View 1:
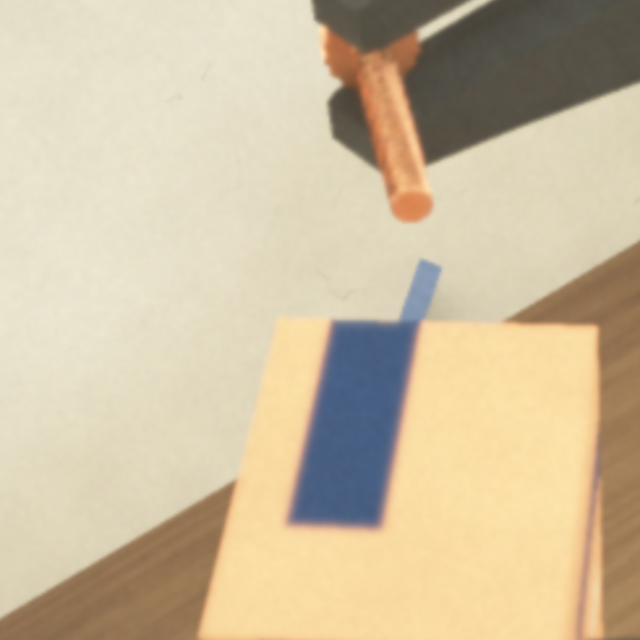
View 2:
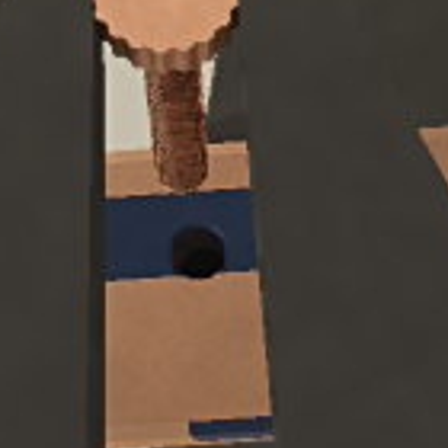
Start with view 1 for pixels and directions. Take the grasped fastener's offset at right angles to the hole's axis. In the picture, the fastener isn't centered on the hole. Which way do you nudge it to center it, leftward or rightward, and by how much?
Rightward, 3.4 mm
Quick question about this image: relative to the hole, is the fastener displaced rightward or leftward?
It's displaced leftward.
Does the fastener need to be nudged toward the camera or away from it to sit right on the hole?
Toward it
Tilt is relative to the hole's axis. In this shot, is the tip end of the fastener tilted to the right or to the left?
It's tilted to the right.
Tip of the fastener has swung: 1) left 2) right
2
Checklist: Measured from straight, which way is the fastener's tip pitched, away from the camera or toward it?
The tip is pitched 5° toward the camera.
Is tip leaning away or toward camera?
toward
